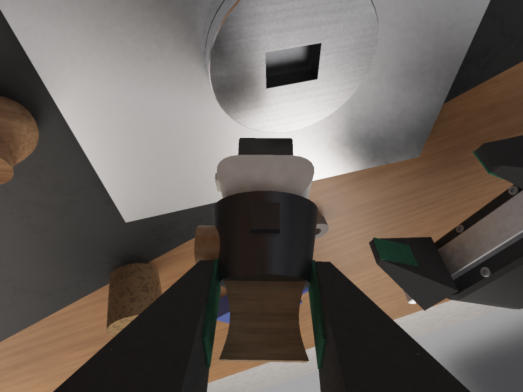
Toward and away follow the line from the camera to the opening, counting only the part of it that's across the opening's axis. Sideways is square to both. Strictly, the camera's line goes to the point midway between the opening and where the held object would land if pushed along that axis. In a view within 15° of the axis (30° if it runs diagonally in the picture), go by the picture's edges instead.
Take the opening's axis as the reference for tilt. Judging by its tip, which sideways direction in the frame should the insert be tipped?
Left
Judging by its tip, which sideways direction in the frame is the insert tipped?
Right
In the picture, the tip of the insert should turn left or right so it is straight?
left
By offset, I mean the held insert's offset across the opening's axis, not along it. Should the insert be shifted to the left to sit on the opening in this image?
No
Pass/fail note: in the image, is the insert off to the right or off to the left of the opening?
Off to the left
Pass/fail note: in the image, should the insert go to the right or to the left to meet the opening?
To the right
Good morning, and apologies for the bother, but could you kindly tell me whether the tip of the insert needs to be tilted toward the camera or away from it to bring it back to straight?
Away
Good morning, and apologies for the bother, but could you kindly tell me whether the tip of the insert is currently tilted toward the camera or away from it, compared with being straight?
Toward
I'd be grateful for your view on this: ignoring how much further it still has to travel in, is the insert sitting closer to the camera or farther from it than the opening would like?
farther
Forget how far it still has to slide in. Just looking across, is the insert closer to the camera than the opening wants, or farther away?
farther away
